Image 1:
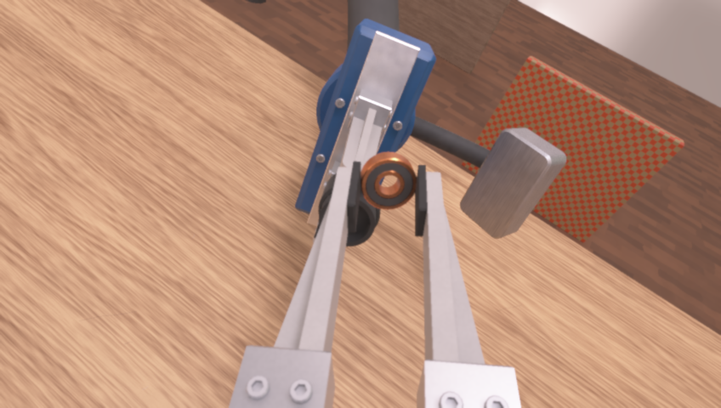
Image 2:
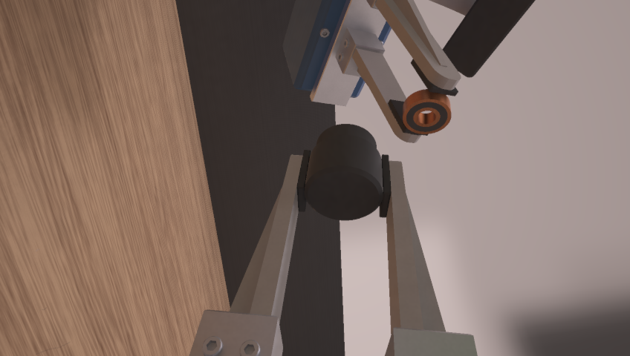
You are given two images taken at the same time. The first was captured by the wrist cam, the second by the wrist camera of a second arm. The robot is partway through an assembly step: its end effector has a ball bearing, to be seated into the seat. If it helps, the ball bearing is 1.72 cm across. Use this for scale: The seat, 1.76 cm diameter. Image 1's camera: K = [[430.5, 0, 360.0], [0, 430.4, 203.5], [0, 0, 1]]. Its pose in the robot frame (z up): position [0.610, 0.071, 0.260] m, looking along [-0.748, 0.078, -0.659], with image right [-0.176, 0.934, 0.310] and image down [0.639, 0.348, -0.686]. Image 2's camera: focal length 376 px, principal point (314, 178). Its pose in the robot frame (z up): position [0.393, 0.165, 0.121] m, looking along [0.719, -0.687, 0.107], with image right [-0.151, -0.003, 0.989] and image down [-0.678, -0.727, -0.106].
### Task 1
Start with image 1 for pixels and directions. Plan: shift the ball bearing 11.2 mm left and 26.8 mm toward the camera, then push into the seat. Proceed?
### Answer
No. That move goes the wrong way. Swing the ball bearing's rear end 8° left, pivoting on its leading end. Shift the ball bearing 11.2 mm left and 26.8 mm away from the camera. Then push it straight in.
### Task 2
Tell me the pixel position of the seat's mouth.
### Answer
(346, 222)
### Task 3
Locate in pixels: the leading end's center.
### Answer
(387, 177)
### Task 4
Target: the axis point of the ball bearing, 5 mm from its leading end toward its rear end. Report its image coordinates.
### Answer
(389, 184)
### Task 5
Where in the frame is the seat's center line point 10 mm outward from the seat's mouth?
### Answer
(343, 236)
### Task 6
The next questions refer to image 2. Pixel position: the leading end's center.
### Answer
(426, 117)
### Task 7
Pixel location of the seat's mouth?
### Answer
(346, 148)
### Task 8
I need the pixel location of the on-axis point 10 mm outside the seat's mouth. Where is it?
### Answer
(347, 131)
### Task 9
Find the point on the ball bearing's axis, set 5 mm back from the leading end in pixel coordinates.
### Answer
(426, 108)
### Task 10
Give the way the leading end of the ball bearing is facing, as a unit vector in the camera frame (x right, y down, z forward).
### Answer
[-0.15, 0.78, -0.61]
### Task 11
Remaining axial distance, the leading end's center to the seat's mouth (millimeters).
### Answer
14.2 mm
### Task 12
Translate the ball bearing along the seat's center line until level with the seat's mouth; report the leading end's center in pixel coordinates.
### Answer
(431, 141)
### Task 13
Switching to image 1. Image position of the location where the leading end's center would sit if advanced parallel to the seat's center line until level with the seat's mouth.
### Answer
(388, 161)
